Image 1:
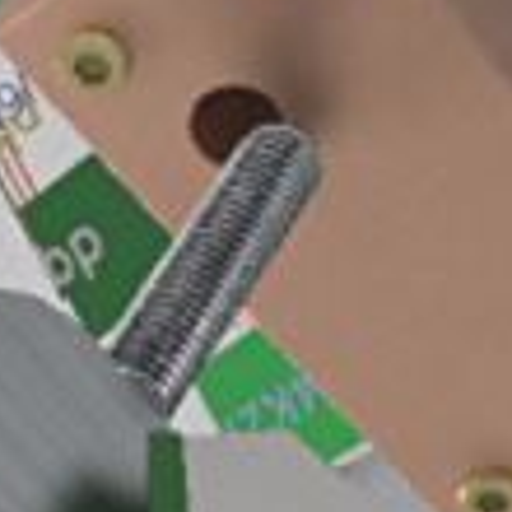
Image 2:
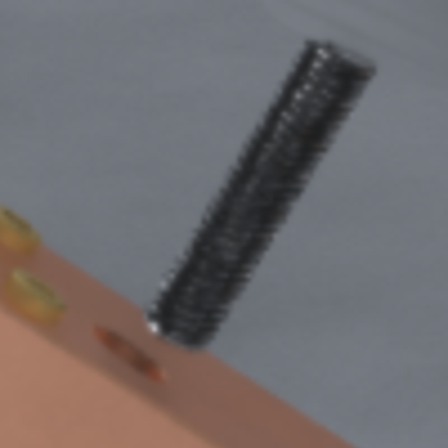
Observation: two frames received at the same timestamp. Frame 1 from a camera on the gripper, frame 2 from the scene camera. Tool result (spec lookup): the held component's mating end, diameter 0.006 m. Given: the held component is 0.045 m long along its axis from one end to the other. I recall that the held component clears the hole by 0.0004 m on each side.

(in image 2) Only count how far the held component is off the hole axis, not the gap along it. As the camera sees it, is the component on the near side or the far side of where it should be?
the far side

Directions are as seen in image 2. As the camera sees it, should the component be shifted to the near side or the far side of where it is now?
the near side

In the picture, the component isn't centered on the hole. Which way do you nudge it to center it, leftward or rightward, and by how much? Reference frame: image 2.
Leftward, 1.6 mm

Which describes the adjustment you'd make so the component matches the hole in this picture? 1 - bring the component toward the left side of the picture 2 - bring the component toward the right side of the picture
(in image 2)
1

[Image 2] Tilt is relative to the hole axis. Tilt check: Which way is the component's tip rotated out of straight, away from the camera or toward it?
The tip is rotated 12° away from the camera.

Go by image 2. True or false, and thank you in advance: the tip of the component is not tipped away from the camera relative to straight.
False

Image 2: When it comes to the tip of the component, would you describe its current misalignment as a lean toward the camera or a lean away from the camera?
Away

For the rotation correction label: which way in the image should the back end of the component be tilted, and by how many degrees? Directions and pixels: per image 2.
Right, 5°

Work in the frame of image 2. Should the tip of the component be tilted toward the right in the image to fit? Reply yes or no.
no

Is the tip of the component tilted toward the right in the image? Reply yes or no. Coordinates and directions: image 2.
yes
